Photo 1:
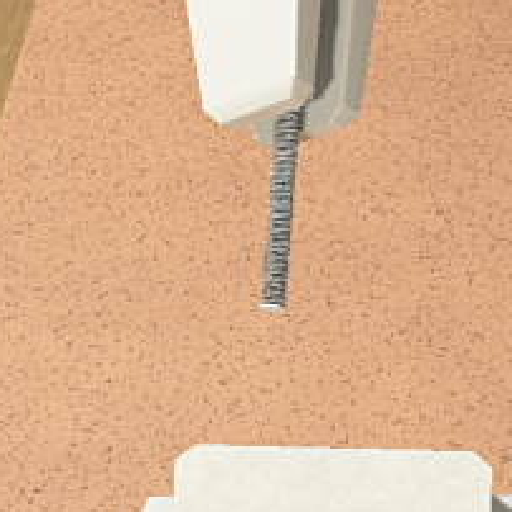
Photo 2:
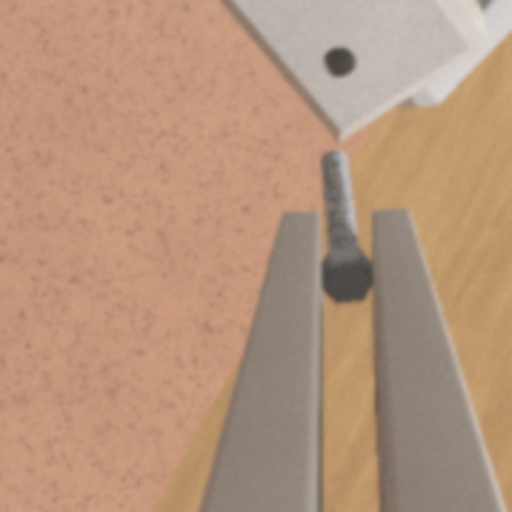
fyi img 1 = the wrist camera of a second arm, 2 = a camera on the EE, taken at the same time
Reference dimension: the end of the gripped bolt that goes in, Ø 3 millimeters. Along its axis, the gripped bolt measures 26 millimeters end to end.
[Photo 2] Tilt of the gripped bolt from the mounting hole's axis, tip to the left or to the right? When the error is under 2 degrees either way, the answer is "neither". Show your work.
Tip at (333, 161)
20 mm back along its center line: (343, 250)
If it were straight, that would be at (339, 263)
The difference has a component of 5.4 px to the right
At about 10.43 px/mm, that's 5.4 / 10.43 = 0.5 mm
Its rear end leans asin(0.5 / 20) = 1° that way, so its tip points to the left
Final answer: neither
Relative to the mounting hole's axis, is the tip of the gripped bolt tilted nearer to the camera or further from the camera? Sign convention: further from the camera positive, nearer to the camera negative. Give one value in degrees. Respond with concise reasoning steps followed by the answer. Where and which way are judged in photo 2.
If it were straight, the gripped bolt would be seen about 29° from end-on
It's seen about 25° from end-on
Its rear end leans 29 - 25 = 4° nearer to the camera, so its tip points further from the camera
Final answer: 4
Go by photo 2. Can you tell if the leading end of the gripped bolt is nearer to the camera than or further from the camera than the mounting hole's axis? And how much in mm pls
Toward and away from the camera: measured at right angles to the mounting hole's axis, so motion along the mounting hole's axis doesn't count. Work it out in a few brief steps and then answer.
Photo 2: tip at (333, 161), mounting hole at (339, 62)
Photo 1: tip at (273, 309), mounting hole at (282, 464)
Let g be the gap along the axis, d the offset away from photo 2's camera, and s the offset to the right in photo 2
s ≈ -1.3 mm
In photo 2 it looks 10.5 mm out along the axis: 0.43 g + 0.9 d + 0.01 s = 10.5
In photo 1 it looks 17.2 mm out along the axis: 0.99 g - 0.08 d + 0.11 s = 17.2
Solving: g = 17.8 mm, d = 3.2 mm
Final answer: 3.2 mm further
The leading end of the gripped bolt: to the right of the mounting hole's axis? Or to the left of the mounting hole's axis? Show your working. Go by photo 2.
Tip at (333, 161), mounting hole at (339, 62)
Gap along the axis ≈ 17.7 mm
Pushed straight in, it lands at (329, 87)
Its miss has a component of 11.1 px to the left
Scale that way ≈ 8.62 px/mm
Offset = 11.1 / 8.62 = 1.3 mm
Final answer: left
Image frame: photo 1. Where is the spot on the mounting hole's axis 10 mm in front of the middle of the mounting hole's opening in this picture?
(285, 373)
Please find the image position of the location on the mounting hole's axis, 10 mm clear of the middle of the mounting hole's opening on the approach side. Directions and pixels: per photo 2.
(342, 101)
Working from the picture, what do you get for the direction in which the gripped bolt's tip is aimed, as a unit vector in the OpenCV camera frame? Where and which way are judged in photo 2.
[-0.03, -0.48, 0.88]
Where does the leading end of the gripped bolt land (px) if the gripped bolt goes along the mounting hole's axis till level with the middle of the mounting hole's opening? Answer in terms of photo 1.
(267, 467)
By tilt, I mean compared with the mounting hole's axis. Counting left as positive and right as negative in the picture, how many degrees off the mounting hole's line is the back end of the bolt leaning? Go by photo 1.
-2°
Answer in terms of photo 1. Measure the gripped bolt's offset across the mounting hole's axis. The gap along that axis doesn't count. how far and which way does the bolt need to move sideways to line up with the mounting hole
1.7 mm right
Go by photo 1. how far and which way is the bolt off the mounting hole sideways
1.7 mm left
